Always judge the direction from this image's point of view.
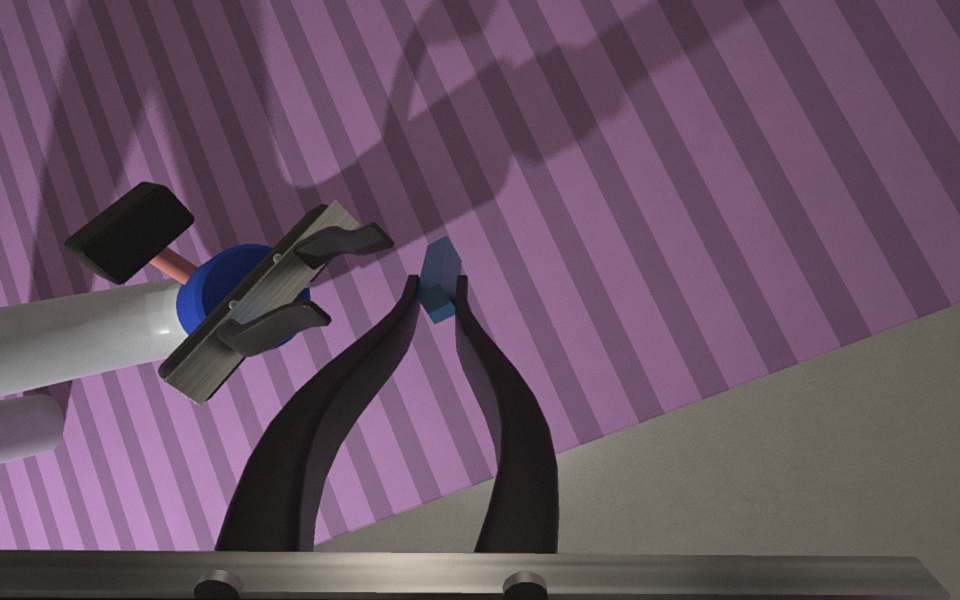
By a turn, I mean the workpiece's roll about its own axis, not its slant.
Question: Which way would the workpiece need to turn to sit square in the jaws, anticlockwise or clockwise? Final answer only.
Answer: Clockwise
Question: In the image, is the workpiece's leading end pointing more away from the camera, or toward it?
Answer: Away
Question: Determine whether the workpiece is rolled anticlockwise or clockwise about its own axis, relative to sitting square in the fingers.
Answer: Anticlockwise
